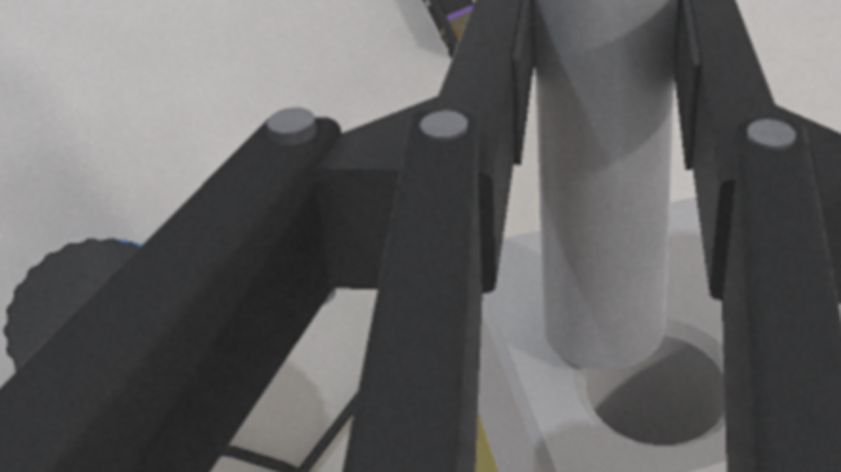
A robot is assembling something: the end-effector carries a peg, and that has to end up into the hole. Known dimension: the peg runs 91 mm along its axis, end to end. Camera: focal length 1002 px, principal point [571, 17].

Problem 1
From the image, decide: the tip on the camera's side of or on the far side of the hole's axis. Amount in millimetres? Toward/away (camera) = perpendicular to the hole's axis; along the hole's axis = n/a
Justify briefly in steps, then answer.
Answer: Tip at [603, 329], hole at [657, 377]
Gap along the axis ≈ 1.9 mm
Pushed straight in, it lands at [603, 337]
Its miss has a component of 35.5 px away from the camera
Scale that way ≈ 4.66 px/mm
Offset = 35.5 / 4.66 = 7.6 mm
Final answer: far side, 7.6 mm
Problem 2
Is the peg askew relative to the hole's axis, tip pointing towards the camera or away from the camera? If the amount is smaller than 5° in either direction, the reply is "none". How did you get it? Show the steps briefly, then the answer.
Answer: Tip at [603, 329]
50 mm back along its center line: [604, 65]
If it were straight, that would be at [613, 67]
The difference has a component of 1.6 px away from the camera
At about 3.52 px/mm, that's 1.6 / 3.52 = 0.5 mm
Its back end leans asin(0.5 / 50) = 1° that way, so its tip points towards the camera
Final answer: none
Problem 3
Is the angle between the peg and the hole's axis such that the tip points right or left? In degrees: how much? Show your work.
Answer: Tip at [603, 329]
50 mm back along its center line: [604, 65]
If it were straight, that would be at [613, 67]
The difference has a component of 8.6 px left
At about 7.01 px/mm, that's 8.6 / 7.01 = 1.2 mm
Its back end leans asin(1.2 / 50) = 1° that way, so its tip points right
Final answer: right, 1°
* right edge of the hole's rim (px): [728, 383]
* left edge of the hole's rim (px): [586, 372]
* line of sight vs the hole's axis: 43°
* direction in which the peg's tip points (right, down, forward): [0.01, 0.89, 0.45]
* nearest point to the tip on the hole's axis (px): [657, 368]
